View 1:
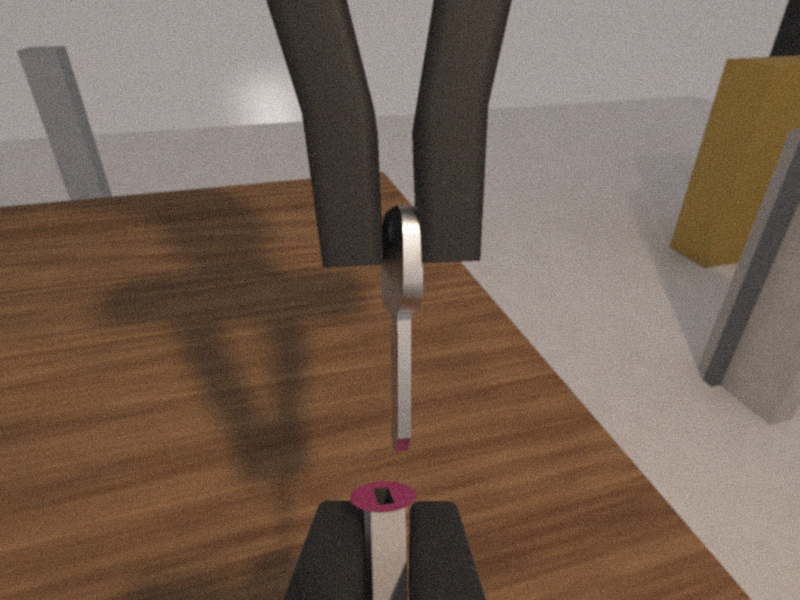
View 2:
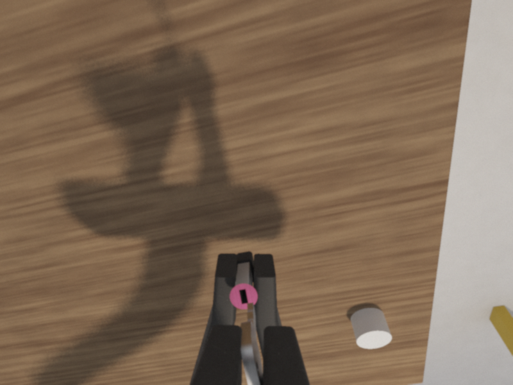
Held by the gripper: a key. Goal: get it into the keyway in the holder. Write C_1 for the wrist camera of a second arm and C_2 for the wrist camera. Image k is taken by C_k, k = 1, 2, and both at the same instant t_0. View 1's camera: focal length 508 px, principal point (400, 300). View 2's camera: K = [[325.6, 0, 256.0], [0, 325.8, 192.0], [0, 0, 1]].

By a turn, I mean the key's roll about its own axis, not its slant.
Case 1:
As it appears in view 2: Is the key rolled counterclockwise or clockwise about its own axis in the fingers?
Counterclockwise

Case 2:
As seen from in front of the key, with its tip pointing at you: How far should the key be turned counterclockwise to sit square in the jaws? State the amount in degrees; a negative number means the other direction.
12.9

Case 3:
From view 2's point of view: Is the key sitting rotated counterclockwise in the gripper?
Yes

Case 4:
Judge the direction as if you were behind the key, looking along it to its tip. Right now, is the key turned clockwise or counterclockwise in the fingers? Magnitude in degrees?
12.9 degrees counterclockwise
